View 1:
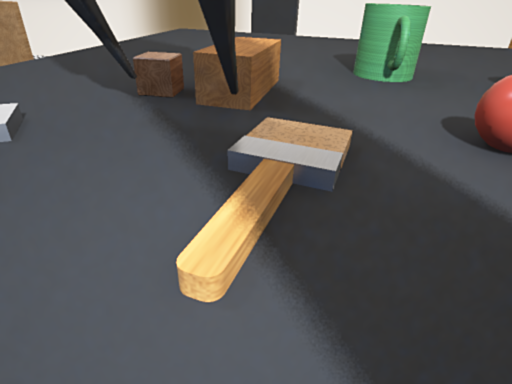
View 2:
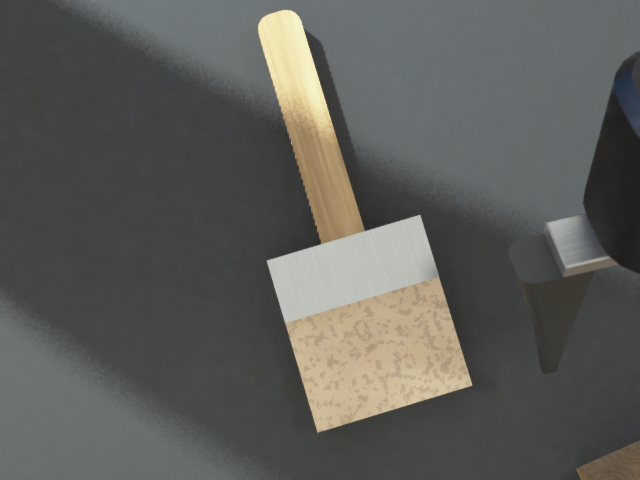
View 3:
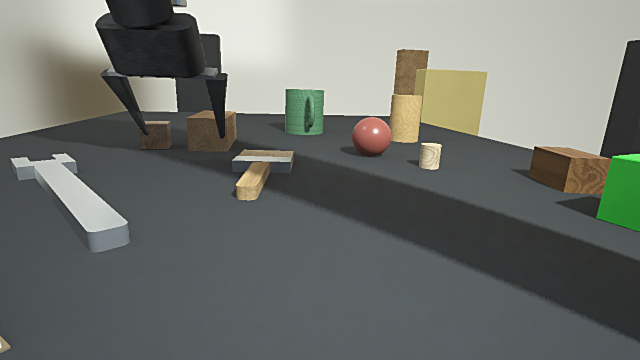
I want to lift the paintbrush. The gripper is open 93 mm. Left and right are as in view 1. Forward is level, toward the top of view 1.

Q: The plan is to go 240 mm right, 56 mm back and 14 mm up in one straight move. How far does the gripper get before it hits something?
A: About 184 mm
